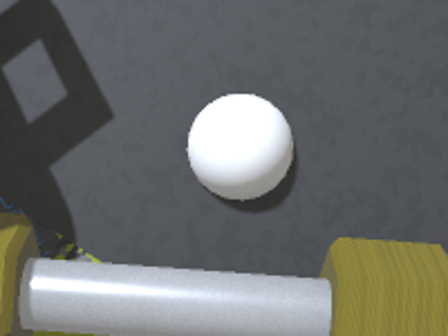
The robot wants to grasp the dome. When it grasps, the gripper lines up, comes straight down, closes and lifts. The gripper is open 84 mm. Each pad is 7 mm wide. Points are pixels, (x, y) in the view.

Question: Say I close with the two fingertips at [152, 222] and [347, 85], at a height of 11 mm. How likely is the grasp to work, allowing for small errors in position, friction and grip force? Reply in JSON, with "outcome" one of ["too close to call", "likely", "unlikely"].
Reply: {"outcome": "too close to call"}
